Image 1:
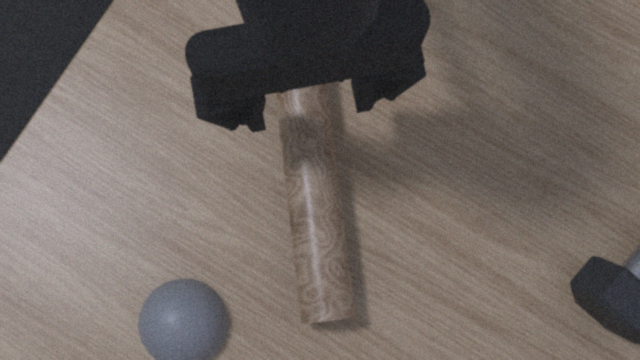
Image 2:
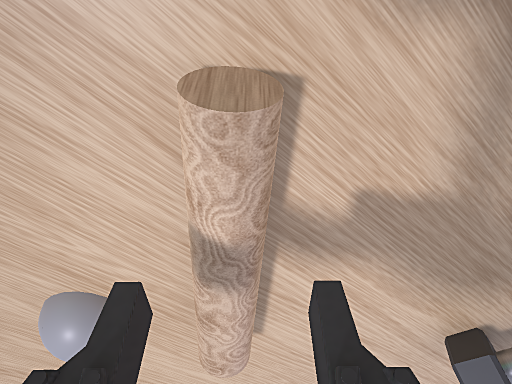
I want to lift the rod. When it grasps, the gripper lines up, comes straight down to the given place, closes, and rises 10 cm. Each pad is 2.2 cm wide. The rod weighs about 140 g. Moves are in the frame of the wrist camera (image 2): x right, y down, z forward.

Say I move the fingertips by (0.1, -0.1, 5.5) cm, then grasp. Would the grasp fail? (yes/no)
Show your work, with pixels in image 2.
Open fingertips: (180, 266) and (295, 265)
Their height above the table: 2.3 cm
Way in: clear.
The fingers overlap it by 1.5 cm from their tips.
Width at the pads: 3.8 cm
Once gripped, the pads press on it about 10° from head-on.
Weight: about 140 g
Center of mass: (226, 264), 0.4 cm horizontally from the middle of where it's gripped
The pads can hold that.
Answer: no

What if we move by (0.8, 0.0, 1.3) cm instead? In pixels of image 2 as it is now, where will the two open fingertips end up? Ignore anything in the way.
(176, 289) and (324, 288)

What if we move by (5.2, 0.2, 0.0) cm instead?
(284, 303) and (446, 302)

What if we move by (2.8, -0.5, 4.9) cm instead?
(230, 260) and (349, 259)
